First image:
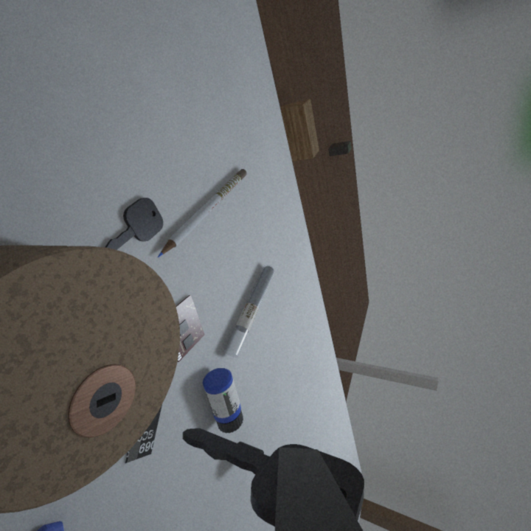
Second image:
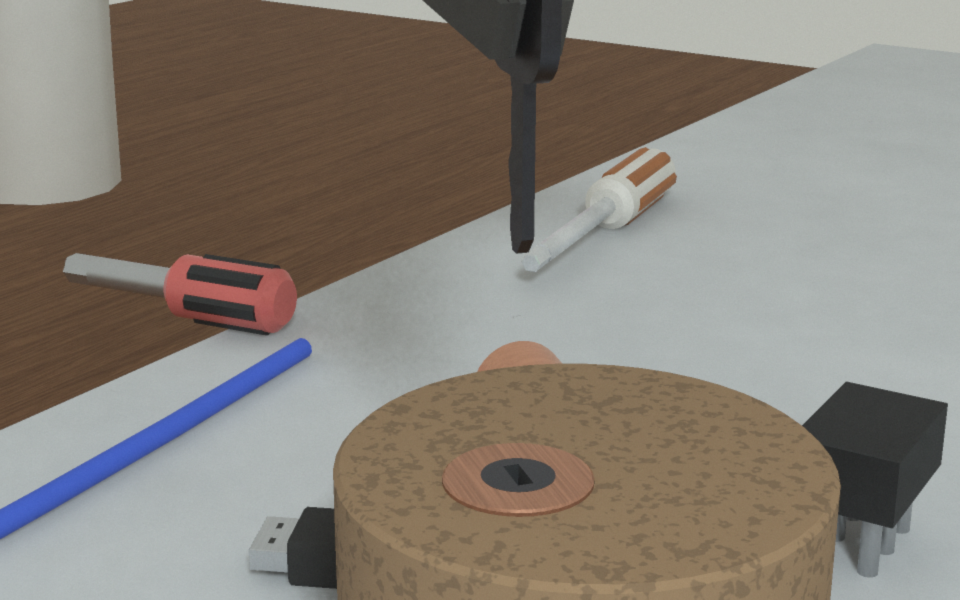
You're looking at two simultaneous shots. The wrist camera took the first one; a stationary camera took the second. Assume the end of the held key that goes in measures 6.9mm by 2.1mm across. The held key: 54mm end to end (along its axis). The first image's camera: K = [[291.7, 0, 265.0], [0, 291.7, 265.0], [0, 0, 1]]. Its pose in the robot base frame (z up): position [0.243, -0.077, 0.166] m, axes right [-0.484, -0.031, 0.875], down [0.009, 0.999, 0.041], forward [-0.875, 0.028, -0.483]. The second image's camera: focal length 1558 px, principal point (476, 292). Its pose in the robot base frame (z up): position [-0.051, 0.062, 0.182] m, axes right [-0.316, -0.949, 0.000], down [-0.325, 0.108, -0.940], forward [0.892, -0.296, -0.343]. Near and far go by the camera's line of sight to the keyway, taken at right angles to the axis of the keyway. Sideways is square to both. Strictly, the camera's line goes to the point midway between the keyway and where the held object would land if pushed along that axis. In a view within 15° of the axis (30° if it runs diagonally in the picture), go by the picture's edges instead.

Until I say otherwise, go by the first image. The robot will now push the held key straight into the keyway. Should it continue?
Yes. It's lined up and straight, so guide it straight in.
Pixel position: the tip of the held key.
(184, 433)
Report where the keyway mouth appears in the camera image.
(106, 400)
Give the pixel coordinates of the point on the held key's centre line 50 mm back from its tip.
(343, 502)
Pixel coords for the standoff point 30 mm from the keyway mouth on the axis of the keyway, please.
(161, 423)
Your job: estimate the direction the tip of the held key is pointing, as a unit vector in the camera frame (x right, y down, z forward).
[-0.88, -0.04, 0.48]
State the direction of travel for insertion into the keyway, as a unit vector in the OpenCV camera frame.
[-0.87, -0.04, 0.48]
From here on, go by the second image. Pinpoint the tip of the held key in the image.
(520, 251)
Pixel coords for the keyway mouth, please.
(518, 474)
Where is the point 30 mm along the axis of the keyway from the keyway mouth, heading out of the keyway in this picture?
(519, 311)
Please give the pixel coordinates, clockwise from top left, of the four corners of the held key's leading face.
(512, 250), (524, 248), (528, 252), (516, 253)
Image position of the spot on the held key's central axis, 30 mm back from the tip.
(522, 69)
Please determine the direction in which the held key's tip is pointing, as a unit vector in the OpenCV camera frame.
[0.00, 0.94, 0.34]
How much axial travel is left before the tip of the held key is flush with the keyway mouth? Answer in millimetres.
40.6 mm
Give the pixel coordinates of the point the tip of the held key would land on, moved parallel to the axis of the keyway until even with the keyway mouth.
(518, 474)
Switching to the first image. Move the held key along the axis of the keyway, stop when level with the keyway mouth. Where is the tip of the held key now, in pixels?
(106, 400)
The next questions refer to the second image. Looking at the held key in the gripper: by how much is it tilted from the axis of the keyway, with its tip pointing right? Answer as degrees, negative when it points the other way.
0
